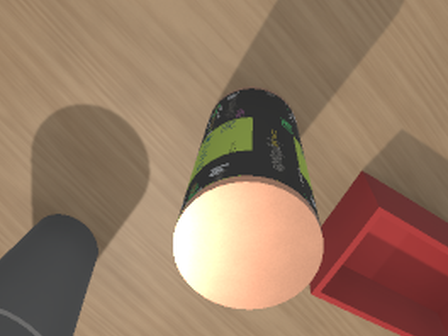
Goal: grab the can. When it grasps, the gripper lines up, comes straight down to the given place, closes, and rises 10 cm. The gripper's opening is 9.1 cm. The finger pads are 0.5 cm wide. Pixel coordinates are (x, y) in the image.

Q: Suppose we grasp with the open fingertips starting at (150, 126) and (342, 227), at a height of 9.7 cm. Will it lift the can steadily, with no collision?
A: Yes.
